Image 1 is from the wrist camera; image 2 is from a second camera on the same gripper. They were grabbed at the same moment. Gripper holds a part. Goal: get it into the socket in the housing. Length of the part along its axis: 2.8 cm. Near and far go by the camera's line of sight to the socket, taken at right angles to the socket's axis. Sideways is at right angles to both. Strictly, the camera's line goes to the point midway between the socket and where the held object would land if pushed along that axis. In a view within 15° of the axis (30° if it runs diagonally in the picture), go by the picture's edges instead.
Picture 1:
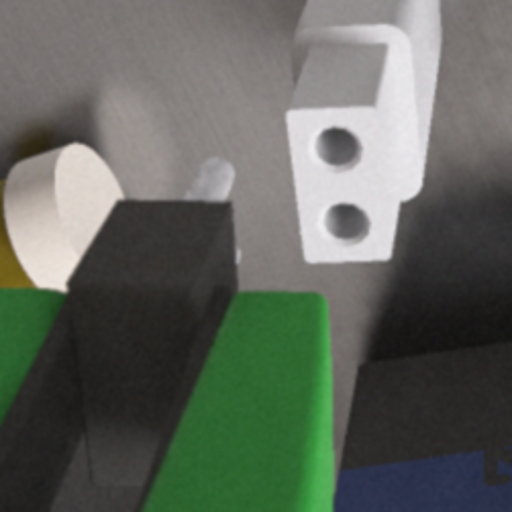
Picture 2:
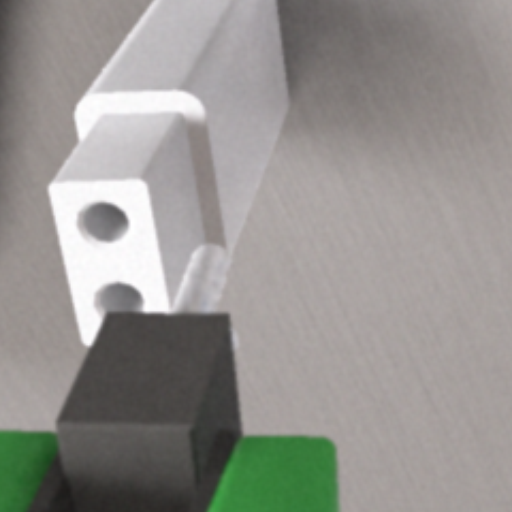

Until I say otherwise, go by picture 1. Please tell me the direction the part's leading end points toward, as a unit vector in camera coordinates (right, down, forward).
[0.01, -0.38, 0.93]
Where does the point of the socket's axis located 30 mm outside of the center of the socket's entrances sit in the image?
(290, 382)
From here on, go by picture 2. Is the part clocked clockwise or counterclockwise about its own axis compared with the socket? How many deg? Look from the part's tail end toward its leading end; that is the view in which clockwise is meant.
3° clockwise
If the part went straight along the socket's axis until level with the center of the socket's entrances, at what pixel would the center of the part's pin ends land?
(228, 268)
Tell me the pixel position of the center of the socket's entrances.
(113, 265)
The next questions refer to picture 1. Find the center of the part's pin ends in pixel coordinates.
(220, 213)
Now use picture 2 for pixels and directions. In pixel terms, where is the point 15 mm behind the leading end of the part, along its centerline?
(178, 410)
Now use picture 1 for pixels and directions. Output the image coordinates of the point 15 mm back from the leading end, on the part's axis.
(181, 298)
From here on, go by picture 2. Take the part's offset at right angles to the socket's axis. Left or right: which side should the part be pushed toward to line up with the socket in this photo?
left
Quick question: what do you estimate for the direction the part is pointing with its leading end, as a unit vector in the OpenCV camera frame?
[0.00, -0.51, 0.86]
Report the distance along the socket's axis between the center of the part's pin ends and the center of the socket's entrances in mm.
5.4 mm
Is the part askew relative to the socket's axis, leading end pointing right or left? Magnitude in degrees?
1° left
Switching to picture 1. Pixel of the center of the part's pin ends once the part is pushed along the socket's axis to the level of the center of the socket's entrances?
(231, 184)
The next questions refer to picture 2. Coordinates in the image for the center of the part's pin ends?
(216, 300)
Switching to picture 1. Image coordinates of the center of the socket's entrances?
(339, 186)
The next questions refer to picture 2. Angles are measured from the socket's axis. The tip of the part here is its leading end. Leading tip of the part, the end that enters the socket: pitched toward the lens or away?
Toward the lens
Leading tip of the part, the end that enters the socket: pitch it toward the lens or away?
Away
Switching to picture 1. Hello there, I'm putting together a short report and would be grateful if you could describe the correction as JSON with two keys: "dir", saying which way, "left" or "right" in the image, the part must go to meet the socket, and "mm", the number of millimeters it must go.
{"dir": "right", "mm": 9.6}
